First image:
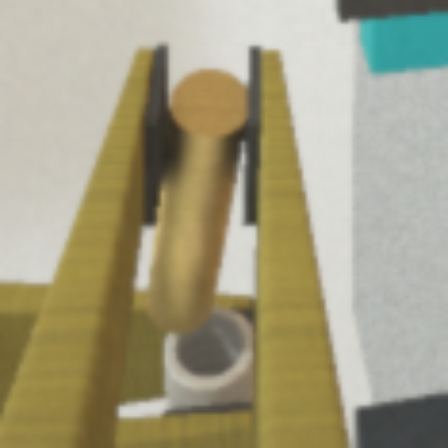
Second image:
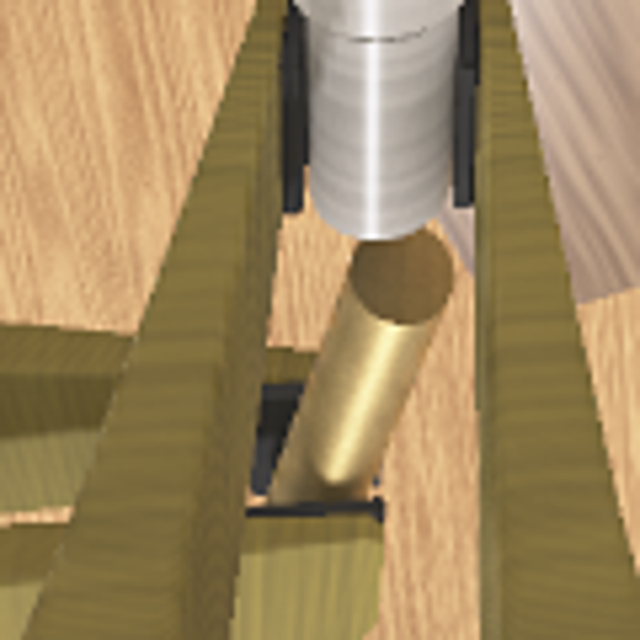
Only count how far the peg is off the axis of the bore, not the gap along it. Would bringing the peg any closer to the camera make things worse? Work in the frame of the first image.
No
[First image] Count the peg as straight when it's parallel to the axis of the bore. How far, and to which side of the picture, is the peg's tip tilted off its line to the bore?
5.6° to the left
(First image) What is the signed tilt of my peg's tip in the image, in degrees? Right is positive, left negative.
-5.6°
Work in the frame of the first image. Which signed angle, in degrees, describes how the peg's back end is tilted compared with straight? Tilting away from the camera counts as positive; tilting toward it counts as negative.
-13.2°
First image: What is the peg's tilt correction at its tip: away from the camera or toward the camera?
The tip needs 13.2° toward the camera.
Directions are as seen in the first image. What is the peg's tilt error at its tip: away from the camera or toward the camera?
The tip is off by 13.2° away from the camera.
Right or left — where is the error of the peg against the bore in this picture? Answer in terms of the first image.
Left
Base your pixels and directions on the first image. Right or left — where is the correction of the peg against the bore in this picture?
Right
